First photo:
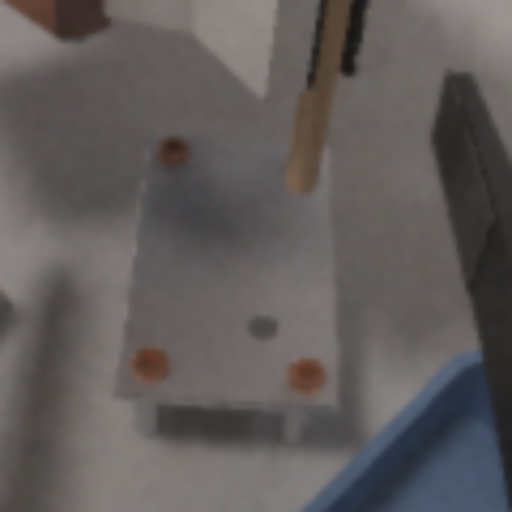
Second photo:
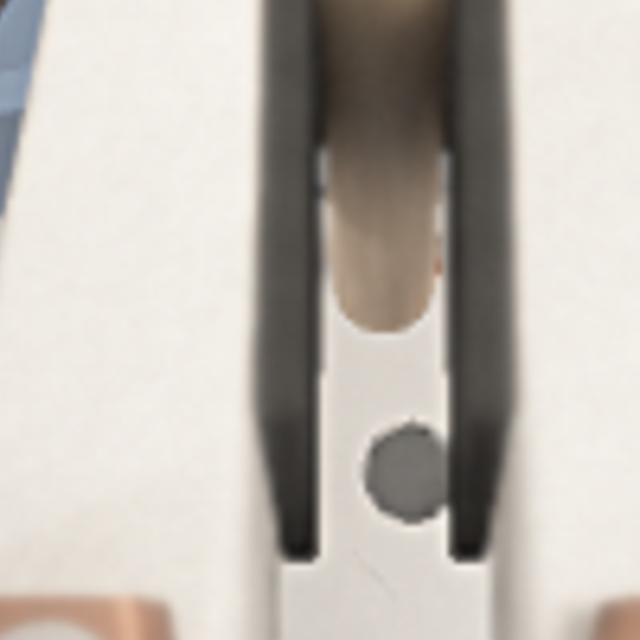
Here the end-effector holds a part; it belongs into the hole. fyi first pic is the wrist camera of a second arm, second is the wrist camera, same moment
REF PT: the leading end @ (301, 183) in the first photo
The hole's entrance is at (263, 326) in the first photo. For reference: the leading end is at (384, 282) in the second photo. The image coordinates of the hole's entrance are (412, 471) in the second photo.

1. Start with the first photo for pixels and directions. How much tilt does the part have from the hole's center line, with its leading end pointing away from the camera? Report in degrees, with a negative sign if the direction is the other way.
0
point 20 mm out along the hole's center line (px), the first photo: (276, 250)
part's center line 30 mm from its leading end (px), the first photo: (330, 10)
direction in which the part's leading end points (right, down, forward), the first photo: [-0.04, 0.72, 0.69]
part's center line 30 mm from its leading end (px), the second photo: (384, 49)
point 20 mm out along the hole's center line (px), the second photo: (415, 385)
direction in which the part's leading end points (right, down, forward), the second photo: [0.00, 0.49, 0.87]
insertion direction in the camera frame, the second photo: [0.00, 0.49, 0.87]
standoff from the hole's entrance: 35.0 mm
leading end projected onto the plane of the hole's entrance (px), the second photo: (384, 454)
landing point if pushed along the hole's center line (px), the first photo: (274, 327)
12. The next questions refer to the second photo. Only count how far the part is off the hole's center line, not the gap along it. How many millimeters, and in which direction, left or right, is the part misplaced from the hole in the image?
1.6 mm, left
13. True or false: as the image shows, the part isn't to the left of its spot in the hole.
False
